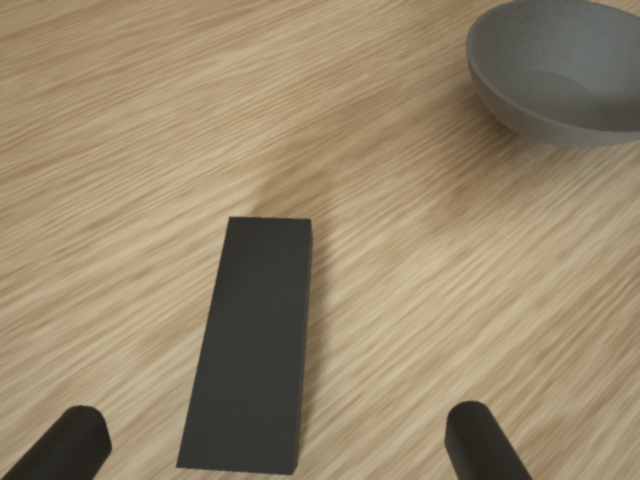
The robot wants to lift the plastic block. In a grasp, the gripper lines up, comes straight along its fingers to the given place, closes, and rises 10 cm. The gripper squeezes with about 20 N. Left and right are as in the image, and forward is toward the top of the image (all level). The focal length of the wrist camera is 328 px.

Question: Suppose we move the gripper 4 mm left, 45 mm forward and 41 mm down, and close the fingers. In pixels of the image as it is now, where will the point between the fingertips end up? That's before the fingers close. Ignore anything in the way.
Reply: (286, 305)

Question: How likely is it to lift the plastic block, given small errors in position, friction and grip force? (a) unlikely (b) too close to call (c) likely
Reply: c
